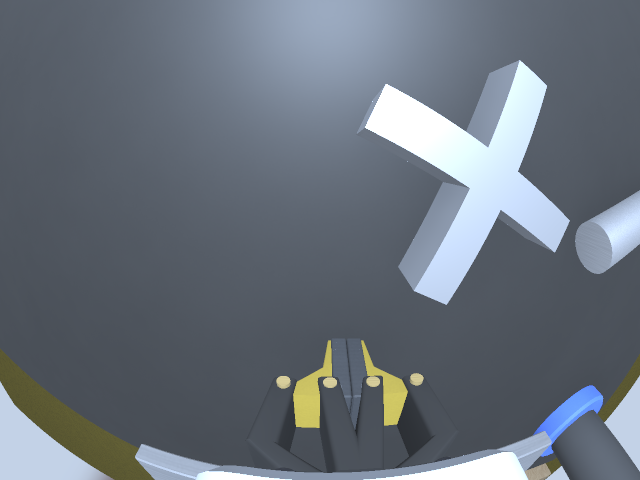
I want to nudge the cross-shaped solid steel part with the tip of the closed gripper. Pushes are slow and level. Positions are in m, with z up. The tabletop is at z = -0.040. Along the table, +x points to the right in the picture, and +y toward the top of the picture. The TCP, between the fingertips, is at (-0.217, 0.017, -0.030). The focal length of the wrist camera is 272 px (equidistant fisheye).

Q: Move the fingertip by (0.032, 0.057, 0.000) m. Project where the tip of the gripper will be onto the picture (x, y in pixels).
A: (439, 228)

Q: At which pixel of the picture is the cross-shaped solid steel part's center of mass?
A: (479, 176)

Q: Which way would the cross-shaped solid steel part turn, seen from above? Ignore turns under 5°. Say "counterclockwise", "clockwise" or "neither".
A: neither

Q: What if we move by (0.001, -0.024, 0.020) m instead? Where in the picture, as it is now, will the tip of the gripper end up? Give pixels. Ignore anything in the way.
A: (345, 425)

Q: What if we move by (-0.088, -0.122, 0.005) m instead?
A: (214, 468)
